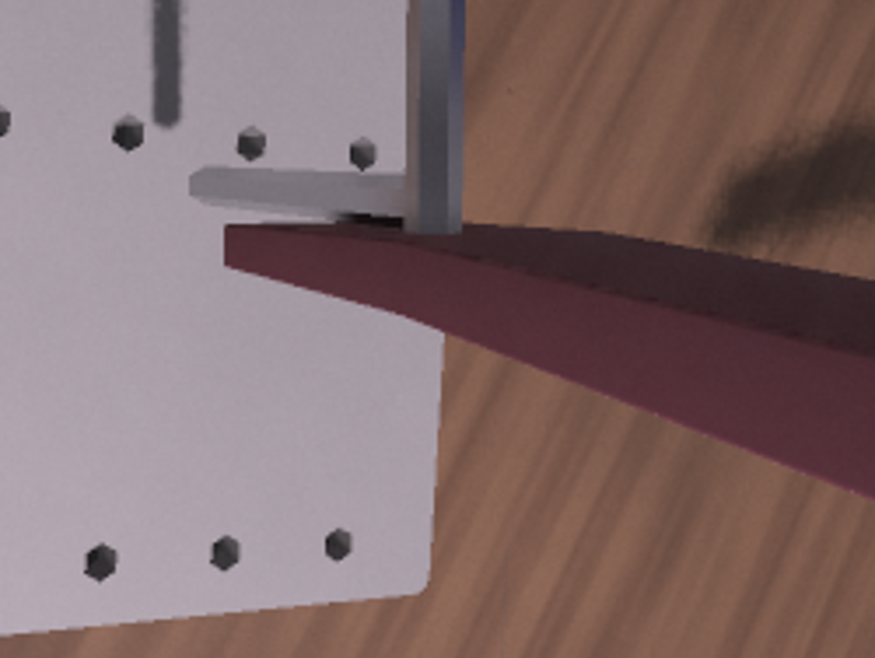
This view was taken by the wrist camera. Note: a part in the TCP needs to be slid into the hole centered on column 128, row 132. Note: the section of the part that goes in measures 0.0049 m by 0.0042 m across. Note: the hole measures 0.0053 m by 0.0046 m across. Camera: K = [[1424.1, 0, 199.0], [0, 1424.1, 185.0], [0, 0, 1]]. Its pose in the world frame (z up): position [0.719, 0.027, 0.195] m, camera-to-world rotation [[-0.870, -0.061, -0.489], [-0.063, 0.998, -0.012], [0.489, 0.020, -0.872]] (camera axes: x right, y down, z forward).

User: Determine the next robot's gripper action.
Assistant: Tilt the part's rear end 11 degrees away from the camera, pivoting on its tip. Roll it 4 degrees clockwise, as seen from its rear end. Shift the part 6.8 mm up in the image and 3.3 mm toward the camera. Then guide it straight in.

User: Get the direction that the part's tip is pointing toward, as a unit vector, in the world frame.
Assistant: [-0.19, -0.02, -0.98]

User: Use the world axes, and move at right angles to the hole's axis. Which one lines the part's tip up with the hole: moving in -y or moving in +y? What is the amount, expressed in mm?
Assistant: -y, 6.5 mm

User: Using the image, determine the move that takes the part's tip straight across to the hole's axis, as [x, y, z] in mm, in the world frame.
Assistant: [3.7, -6.5, 0.0]

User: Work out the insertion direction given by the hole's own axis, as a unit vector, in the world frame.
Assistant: [0.00, 0.00, -1.00]
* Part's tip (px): [204, 185]
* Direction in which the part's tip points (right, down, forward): [-0.32, -0.03, 0.95]
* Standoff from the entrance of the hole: 14.9 mm
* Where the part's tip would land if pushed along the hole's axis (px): [150, 183]
